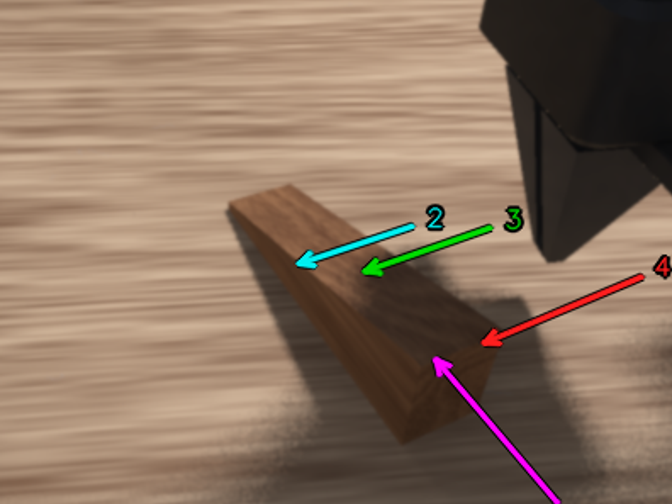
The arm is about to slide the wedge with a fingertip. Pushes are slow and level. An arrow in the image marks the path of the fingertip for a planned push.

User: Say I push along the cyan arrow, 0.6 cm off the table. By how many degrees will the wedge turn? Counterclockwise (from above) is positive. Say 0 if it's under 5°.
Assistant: 28
